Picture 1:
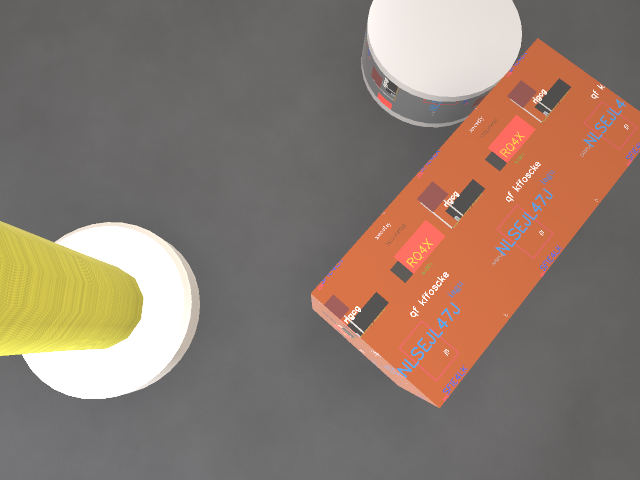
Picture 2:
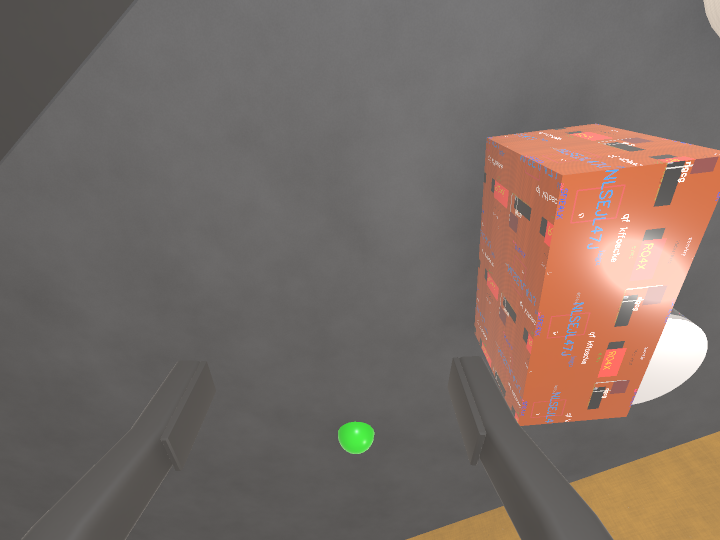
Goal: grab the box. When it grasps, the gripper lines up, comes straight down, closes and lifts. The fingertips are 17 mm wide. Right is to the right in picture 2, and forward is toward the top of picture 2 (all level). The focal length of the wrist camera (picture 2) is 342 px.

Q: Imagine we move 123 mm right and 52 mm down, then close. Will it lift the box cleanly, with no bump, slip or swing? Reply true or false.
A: true

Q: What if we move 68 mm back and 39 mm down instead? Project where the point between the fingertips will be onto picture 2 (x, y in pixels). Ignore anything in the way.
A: (340, 406)

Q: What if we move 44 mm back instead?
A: (335, 442)

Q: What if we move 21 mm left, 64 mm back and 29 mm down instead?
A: (300, 417)
